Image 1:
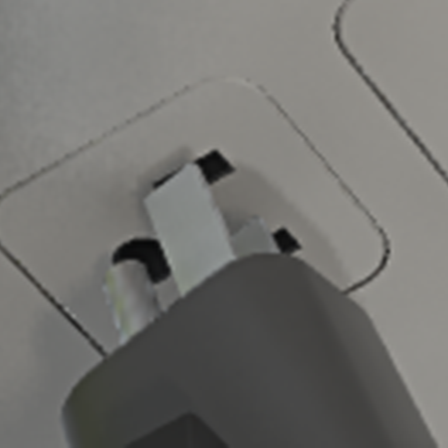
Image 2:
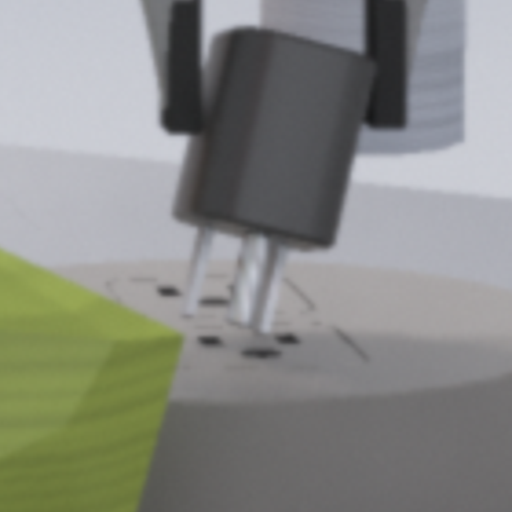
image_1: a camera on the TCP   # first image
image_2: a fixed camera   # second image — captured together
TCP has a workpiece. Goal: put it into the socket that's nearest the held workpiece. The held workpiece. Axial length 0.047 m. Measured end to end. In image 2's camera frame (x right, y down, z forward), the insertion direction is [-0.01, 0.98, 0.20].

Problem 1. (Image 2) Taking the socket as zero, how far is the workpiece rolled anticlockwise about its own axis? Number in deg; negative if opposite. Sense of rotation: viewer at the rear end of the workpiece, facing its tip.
1
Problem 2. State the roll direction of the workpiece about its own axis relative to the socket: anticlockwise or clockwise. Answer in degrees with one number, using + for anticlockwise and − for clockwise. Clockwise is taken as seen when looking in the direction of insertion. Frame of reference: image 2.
1
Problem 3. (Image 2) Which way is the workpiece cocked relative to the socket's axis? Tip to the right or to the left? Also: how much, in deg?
12 degrees left
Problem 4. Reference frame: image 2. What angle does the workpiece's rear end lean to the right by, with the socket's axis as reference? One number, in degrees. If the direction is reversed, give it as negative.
12
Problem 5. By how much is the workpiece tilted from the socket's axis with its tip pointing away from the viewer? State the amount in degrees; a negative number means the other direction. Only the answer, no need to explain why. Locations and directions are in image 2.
-14
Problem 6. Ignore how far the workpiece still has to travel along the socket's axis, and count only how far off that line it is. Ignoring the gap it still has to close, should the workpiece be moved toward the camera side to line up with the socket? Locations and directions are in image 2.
No
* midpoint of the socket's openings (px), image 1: [188, 237]
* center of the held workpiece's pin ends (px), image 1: [166, 238]
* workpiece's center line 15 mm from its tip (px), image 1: [217, 365]
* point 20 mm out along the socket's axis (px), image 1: [193, 402]
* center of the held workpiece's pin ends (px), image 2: [230, 326]
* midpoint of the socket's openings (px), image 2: [254, 346]
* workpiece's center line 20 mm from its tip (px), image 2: [257, 206]
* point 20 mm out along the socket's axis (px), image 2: [255, 224]
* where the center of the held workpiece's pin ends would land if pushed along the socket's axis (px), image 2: [229, 346]
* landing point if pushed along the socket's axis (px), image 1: [166, 213]
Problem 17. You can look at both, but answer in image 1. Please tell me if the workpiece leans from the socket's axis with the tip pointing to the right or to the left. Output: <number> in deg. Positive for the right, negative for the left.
-18
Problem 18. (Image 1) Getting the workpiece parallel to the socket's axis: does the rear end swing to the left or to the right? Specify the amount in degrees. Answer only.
18 degrees left
